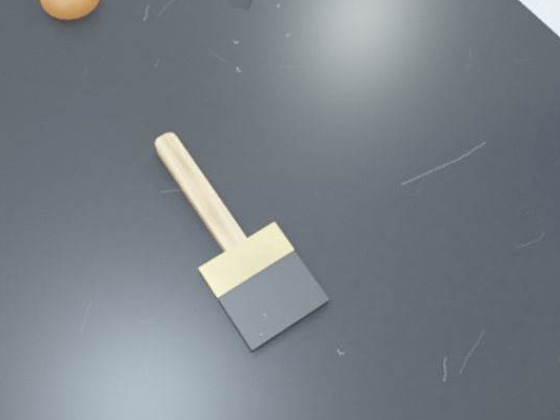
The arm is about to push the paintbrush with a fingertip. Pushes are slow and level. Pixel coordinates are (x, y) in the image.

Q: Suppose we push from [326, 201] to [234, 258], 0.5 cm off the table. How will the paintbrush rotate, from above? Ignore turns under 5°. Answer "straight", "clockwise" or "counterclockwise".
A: straight

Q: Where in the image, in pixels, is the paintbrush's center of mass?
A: [240, 253]

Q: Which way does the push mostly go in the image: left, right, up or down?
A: left
